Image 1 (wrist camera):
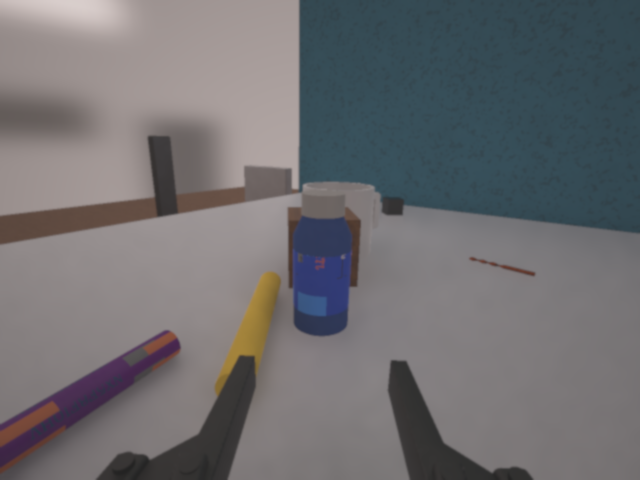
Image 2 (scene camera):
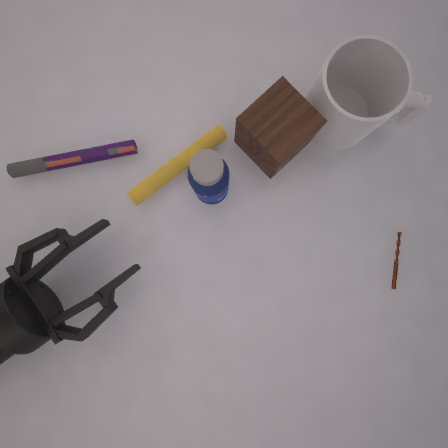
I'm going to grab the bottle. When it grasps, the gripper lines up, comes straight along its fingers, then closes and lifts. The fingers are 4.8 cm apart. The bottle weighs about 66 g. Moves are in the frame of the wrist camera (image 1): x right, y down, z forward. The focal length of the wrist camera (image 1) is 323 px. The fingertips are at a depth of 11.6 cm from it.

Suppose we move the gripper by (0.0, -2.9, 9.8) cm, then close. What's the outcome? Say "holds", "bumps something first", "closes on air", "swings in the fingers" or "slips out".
holds

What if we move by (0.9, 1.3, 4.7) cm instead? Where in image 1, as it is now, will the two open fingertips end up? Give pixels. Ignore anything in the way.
(292, 359) and (387, 362)

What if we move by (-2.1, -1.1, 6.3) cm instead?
(239, 305) and (326, 308)

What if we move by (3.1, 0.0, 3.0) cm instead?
(336, 344) and (443, 348)
